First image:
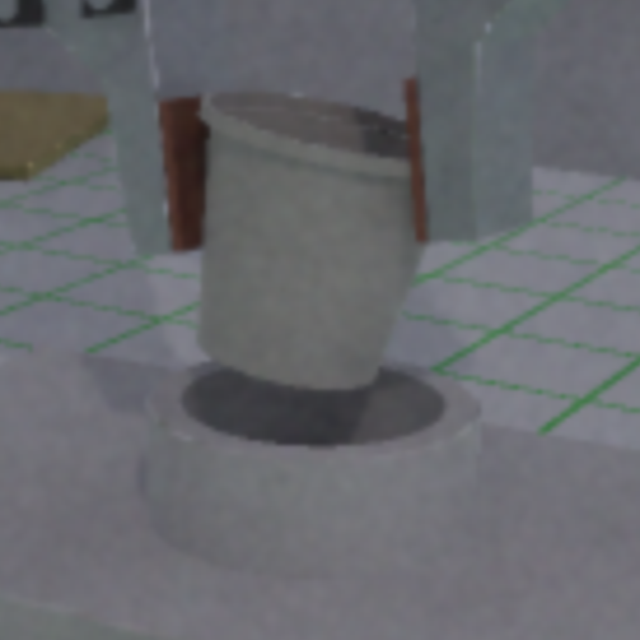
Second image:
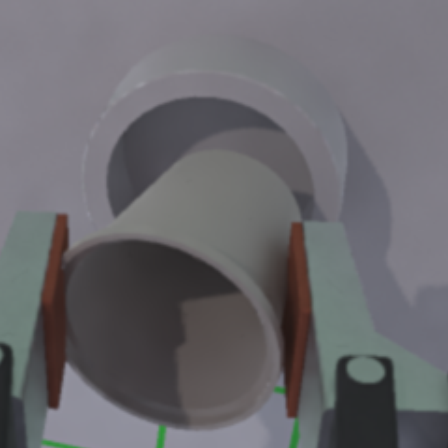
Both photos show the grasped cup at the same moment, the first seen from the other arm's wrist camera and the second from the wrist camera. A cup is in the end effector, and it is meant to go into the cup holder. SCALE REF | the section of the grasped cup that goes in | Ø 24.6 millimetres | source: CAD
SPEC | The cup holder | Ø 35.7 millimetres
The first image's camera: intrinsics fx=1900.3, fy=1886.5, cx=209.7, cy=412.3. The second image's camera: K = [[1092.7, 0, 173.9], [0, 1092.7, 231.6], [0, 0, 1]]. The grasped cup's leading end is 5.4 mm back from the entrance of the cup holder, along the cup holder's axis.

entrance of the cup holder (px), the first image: x=312, y=400
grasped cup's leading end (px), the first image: x=286, y=356
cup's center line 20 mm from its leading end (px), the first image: x=317, y=215
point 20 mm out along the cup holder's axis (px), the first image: x=316, y=257
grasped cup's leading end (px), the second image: x=228, y=214
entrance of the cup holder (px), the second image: x=208, y=193
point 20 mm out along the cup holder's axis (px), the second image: x=187, y=255
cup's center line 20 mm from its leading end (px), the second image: x=187, y=286
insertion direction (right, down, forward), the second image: [0.19, -0.50, 0.84]
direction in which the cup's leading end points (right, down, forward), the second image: [0.35, -0.56, 0.76]
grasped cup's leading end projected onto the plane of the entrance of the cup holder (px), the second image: x=233, y=198
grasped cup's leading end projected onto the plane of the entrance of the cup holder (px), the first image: x=285, y=394
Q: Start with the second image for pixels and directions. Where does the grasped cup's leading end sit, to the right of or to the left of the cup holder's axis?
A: right
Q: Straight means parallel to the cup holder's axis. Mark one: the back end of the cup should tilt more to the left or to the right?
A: right
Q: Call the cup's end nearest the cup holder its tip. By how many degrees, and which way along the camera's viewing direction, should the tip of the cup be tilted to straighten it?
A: 7° away from the camera
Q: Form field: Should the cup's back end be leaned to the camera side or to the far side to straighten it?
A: The back end should be leaned 7° to the camera side.
